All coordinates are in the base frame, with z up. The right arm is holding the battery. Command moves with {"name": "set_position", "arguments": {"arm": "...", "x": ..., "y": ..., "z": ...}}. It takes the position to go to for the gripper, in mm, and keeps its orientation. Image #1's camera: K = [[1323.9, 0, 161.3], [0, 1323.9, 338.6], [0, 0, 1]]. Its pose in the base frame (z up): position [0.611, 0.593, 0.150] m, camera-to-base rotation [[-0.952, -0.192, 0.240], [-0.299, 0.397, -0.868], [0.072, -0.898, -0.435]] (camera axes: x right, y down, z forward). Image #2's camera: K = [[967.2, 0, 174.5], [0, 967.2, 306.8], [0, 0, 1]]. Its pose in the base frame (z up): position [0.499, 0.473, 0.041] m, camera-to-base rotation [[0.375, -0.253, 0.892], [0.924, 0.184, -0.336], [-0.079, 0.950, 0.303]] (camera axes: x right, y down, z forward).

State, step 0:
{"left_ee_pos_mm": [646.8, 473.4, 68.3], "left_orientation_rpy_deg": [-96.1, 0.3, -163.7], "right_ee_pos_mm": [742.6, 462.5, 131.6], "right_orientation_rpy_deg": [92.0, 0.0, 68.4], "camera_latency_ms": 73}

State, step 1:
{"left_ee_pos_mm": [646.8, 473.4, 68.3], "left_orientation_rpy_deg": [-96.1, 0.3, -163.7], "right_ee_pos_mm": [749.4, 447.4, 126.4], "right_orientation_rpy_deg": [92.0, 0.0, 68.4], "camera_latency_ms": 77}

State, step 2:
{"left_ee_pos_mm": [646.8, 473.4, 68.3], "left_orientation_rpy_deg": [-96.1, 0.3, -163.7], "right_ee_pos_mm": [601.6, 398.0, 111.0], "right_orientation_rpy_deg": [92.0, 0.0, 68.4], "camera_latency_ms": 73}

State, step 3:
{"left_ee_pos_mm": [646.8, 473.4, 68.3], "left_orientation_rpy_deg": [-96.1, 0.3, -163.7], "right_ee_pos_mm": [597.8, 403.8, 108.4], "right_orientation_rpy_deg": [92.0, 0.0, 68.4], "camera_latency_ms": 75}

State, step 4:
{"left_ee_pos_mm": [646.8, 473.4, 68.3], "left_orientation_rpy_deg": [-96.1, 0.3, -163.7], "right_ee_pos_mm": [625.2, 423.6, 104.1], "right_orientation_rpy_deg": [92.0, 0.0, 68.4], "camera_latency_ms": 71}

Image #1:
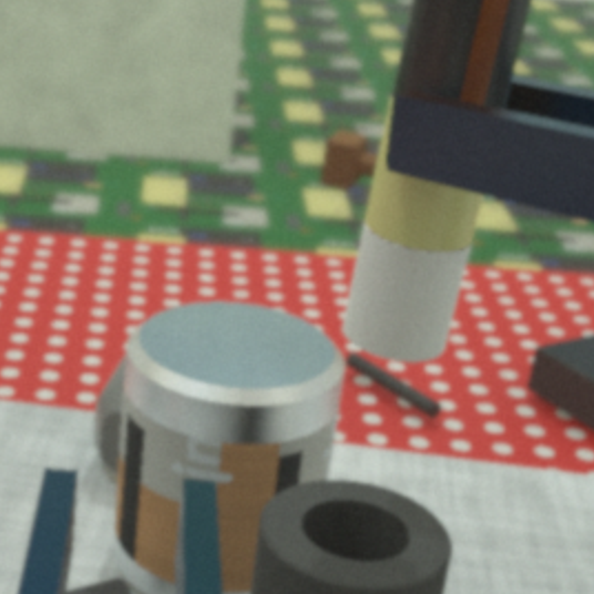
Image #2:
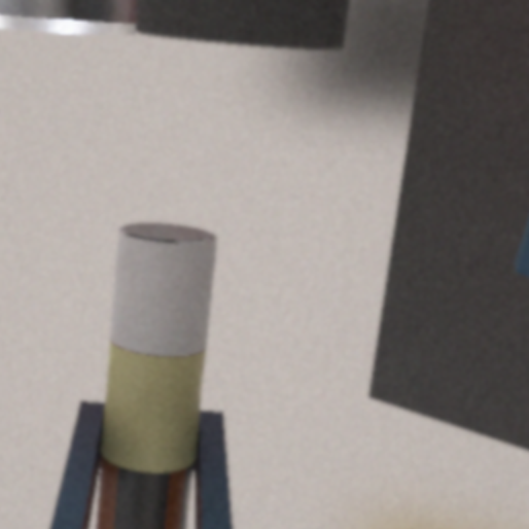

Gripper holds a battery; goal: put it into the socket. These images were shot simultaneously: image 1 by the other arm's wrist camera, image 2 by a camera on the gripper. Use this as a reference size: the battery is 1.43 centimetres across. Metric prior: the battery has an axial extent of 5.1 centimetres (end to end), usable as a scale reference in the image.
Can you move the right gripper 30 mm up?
{"name": "set_position", "arguments": {"arm": "right", "x": 625.2, "y": 423.6, "z": 134.1}}
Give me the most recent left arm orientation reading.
[-96.1, 0.3, -163.7]
